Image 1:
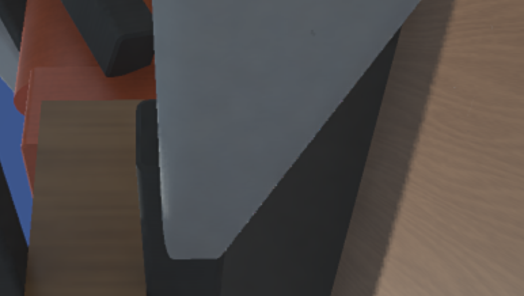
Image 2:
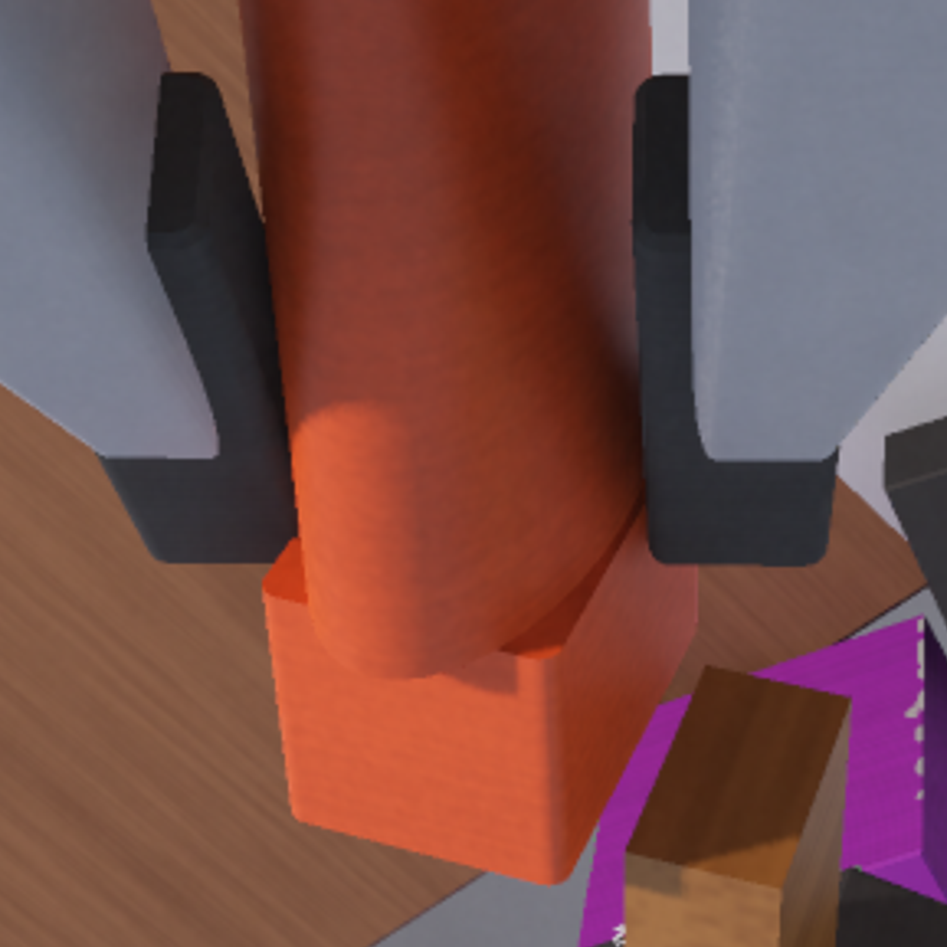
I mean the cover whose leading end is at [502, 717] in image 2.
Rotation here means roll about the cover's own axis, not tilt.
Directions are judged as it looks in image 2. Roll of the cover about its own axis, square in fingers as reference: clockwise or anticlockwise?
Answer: clockwise
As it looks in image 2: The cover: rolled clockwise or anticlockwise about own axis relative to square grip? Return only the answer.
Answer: clockwise
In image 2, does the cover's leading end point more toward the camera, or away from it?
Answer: away
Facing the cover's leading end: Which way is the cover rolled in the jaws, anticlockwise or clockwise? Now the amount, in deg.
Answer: anticlockwise, 19°
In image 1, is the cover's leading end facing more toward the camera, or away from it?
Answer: toward
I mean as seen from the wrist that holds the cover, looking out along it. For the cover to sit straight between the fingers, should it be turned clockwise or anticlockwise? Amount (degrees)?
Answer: anticlockwise, 19°
